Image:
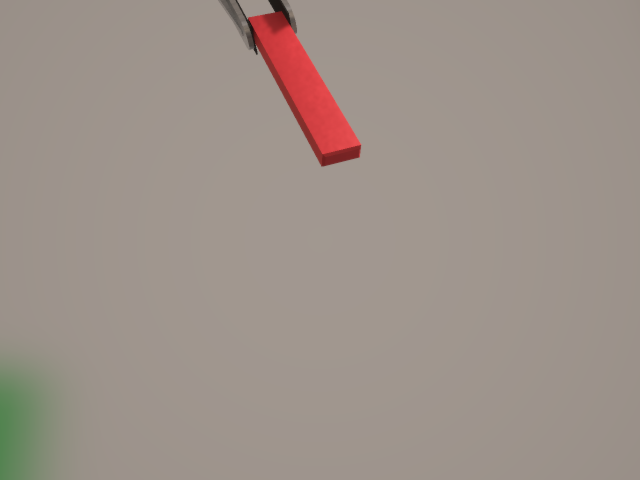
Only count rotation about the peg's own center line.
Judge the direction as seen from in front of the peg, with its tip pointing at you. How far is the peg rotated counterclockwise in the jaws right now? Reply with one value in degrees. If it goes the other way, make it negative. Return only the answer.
-10
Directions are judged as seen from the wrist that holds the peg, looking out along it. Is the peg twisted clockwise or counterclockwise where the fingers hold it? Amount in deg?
10° counterclockwise
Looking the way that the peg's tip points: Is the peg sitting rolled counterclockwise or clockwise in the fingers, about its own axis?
counterclockwise
